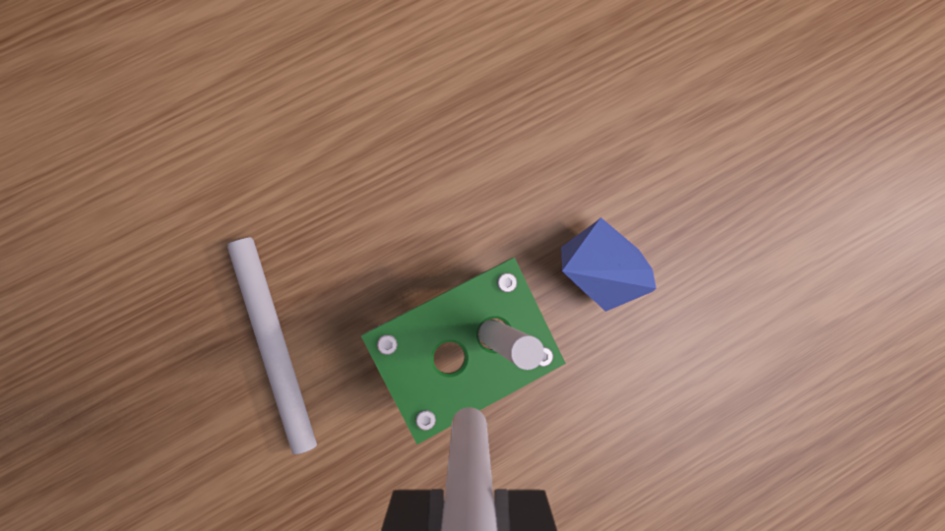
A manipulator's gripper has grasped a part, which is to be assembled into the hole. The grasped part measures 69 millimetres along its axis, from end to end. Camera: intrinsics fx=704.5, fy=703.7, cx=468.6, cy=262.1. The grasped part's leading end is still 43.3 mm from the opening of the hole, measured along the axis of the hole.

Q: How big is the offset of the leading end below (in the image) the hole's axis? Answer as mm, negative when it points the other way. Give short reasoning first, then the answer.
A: Leading end at x=469, y=423, hole at x=449, y=358
Gap along the axis ≈ 43.3 mm
Pushed straight in, it lands at x=443, y=388
Its miss has a component of 29.5 px toward the bottom of the picture
Scale that way ≈ 3.42 px/mm
Offset = 29.5 / 3.42 = 8.6 mm
So: 8.6
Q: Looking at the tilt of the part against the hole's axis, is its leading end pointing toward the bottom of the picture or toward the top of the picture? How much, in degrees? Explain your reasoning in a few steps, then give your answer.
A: Leading end at x=469, y=423
50 mm back along its center line: x=469, y=506
If it were straight, that would be at x=523, y=498
The difference has a component of 7.0 px toward the bottom of the picture
At about 6.2 px/mm, that's 7.0 / 6.2 = 1.1 mm
Its rear end leans asin(1.1 / 50) = 1° that way, so its leading end points toward the top of the picture
So: up, 1 deg
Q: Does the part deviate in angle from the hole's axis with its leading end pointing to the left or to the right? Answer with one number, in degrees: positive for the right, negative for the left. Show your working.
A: Leading end at x=469, y=423
50 mm back along its center line: x=469, y=506
If it were straight, that would be at x=523, y=498
The difference has a component of 53.0 px to the left
At about 6.12 px/mm, that's 53.0 / 6.12 = 8.7 mm
Its rear end leans asin(8.7 / 50) = 10° that way, so its leading end points to the right
So: 10
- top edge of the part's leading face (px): x=469, y=408
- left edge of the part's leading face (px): x=453, y=423
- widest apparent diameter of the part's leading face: 31 px
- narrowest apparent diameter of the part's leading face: 31 px
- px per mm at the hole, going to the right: 3.4
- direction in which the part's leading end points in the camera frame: [0.00, -0.04, 1.00]
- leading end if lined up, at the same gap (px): x=477, y=386
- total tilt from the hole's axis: 10 deg
